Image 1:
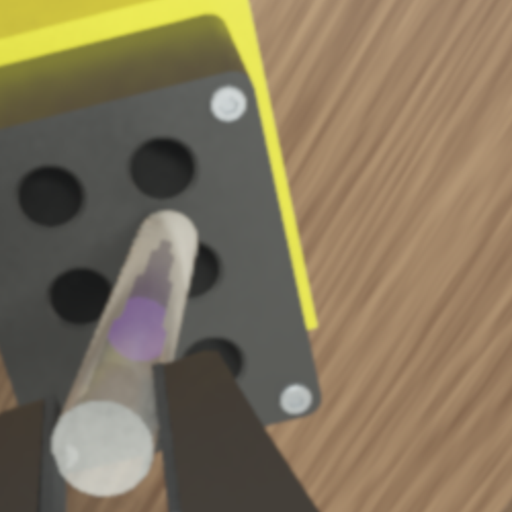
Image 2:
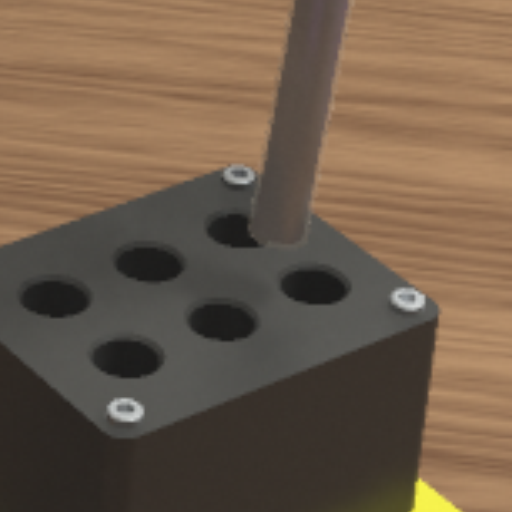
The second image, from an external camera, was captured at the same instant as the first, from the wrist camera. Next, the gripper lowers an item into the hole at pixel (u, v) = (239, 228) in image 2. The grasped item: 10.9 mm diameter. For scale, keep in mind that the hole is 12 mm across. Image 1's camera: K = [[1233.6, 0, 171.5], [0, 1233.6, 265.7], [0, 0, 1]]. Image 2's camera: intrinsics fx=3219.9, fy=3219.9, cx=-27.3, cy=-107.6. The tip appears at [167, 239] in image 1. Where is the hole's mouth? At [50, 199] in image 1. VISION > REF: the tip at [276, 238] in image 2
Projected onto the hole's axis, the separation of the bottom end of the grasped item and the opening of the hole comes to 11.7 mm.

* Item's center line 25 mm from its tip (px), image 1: [156, 276]
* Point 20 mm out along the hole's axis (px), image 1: [48, 242]
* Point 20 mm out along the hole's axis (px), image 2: [248, 137]
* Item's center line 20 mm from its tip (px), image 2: [296, 136]
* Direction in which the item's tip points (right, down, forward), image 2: [-0.15, 0.95, 0.27]
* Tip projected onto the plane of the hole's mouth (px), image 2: [271, 292]
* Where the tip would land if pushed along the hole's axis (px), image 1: [163, 214]
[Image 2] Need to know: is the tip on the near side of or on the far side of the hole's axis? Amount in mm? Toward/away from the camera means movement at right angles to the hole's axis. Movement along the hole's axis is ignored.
20.3 mm to the near side
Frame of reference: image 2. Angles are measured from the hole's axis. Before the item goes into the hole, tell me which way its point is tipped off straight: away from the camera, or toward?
Toward
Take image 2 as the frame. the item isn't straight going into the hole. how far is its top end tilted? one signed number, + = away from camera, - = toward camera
+11.9°
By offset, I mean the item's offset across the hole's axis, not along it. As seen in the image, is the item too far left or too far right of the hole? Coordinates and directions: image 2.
Too far right
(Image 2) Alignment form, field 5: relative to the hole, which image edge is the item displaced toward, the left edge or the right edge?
Right edge
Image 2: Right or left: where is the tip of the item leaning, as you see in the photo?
left
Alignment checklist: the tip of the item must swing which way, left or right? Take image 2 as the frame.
right
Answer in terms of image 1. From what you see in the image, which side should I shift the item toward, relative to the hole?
The left
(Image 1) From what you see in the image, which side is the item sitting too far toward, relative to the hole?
The right
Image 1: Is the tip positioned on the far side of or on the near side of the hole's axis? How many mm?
4.4 mm to the far side
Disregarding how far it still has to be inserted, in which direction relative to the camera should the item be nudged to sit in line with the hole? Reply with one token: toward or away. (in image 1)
toward
